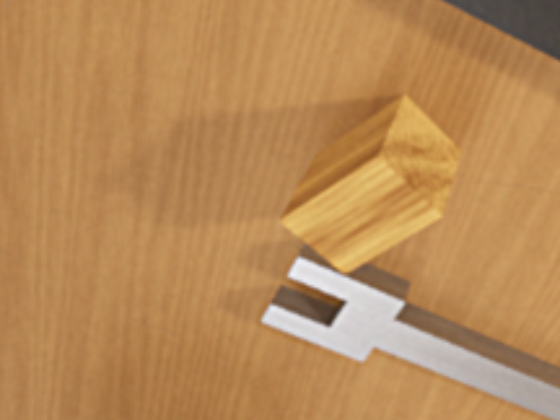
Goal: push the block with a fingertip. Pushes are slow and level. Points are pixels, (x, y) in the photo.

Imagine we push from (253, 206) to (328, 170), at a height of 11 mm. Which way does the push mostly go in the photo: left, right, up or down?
right

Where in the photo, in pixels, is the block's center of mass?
(374, 183)

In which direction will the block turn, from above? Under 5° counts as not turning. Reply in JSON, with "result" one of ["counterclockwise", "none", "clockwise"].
{"result": "clockwise"}
